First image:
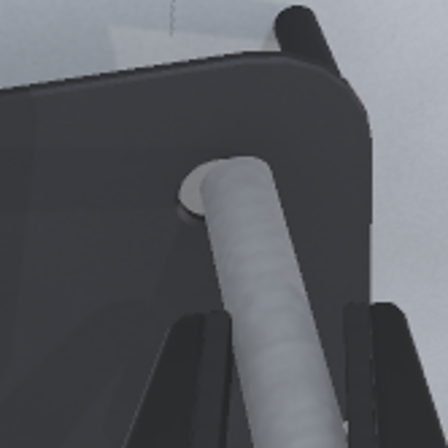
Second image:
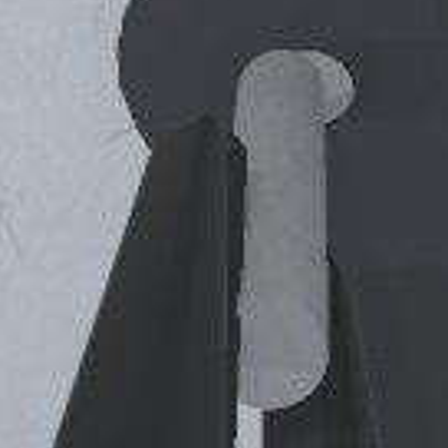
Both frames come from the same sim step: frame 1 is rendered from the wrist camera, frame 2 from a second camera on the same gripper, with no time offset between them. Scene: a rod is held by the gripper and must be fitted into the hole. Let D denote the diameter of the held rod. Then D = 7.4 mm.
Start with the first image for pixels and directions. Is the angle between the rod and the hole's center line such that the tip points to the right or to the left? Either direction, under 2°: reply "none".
none
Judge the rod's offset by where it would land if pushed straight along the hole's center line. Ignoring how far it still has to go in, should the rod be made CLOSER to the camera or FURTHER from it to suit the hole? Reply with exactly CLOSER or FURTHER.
FURTHER
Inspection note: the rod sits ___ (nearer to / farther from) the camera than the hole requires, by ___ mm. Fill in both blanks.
Nearer to, 1.4 mm
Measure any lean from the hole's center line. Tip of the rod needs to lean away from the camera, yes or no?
Yes
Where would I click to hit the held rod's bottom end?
[236, 182]
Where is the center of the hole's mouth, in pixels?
[218, 194]
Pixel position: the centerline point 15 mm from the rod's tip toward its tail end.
[267, 309]
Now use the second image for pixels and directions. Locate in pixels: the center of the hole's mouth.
[308, 94]
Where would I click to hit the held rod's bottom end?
[281, 90]
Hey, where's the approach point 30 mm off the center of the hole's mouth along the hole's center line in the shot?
[249, 375]
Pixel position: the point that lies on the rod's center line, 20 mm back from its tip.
[274, 234]
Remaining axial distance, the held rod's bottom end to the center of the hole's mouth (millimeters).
0.7 mm
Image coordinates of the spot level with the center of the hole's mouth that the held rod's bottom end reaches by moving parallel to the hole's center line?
[282, 85]
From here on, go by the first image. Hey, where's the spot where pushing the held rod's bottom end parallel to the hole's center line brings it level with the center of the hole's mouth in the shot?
[234, 178]
